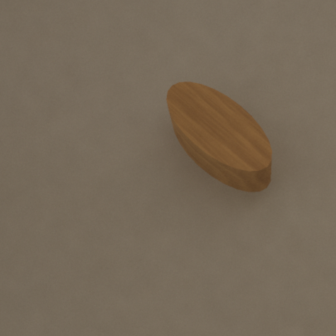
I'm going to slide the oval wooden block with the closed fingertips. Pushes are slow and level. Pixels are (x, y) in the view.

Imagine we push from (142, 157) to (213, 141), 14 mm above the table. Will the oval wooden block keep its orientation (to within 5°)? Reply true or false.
true
